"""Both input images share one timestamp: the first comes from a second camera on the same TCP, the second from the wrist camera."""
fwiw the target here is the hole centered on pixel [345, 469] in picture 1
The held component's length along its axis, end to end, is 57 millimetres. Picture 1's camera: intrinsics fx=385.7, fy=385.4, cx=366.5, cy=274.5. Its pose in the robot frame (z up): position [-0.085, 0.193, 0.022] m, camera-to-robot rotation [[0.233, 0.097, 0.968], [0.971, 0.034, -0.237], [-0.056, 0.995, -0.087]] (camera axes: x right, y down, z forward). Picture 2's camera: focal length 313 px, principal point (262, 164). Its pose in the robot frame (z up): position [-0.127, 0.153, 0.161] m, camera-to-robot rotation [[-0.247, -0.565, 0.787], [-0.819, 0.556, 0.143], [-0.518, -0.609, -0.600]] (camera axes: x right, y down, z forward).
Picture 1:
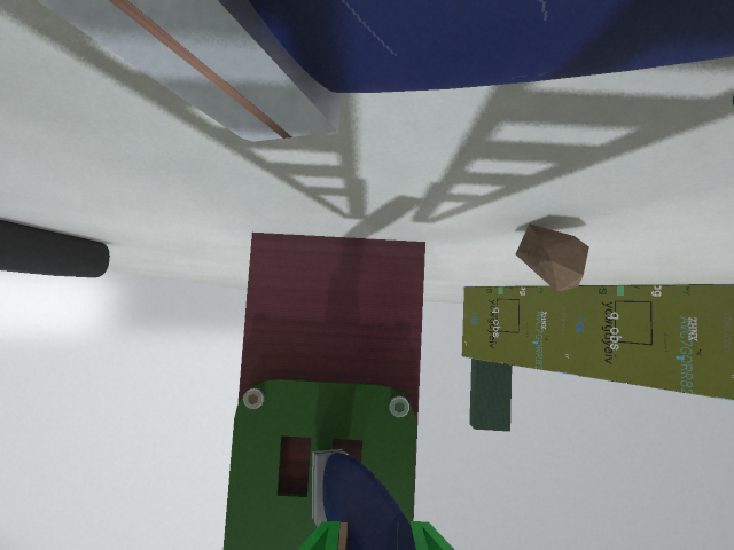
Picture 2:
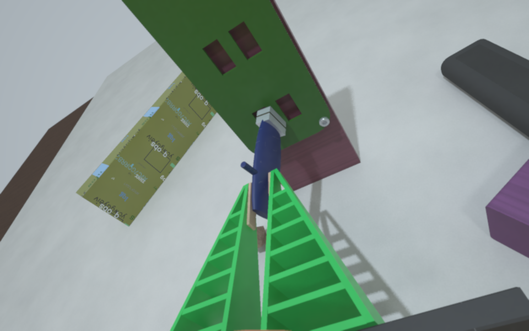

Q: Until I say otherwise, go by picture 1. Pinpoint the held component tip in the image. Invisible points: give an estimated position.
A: (326, 481)
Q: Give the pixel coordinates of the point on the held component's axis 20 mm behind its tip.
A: (342, 501)
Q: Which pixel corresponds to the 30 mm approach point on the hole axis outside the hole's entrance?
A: (338, 528)
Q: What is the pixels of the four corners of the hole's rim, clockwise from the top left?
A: (332, 438), (362, 440), (359, 500), (328, 498)
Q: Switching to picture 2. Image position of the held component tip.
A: (272, 116)
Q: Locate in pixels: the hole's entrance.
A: (265, 120)
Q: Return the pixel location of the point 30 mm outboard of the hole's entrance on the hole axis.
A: (269, 155)
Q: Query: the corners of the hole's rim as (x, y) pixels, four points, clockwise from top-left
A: (251, 113), (264, 106), (279, 127), (266, 133)
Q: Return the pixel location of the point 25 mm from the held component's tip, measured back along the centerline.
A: (268, 155)
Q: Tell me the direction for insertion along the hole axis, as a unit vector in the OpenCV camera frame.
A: [-0.05, -0.68, 0.73]
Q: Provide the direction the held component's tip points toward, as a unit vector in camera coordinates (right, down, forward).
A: [0.09, -0.87, 0.48]
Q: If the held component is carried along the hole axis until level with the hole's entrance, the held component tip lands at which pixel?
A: (271, 113)
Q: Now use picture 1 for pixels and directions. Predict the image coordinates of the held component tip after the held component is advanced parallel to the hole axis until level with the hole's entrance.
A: (327, 476)
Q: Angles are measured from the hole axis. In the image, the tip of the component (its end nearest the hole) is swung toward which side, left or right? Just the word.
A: left
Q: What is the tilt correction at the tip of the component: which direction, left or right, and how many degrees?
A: Right, 14°
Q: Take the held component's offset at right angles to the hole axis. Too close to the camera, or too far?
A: Too far.
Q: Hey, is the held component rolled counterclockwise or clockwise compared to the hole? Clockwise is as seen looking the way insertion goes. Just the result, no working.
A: Counterclockwise
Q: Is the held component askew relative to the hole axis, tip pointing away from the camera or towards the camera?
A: Away
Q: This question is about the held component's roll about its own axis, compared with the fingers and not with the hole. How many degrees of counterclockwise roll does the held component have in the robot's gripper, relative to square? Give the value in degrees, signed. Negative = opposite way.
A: +2
